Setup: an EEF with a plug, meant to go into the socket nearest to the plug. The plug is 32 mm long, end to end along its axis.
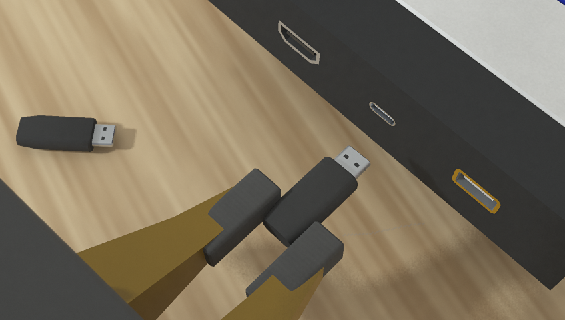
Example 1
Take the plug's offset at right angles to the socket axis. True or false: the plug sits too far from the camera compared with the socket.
False

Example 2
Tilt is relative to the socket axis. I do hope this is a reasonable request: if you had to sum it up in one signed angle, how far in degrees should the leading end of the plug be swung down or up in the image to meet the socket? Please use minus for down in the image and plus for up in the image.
-2°

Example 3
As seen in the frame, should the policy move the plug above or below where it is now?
Above

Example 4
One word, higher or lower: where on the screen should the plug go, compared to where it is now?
higher
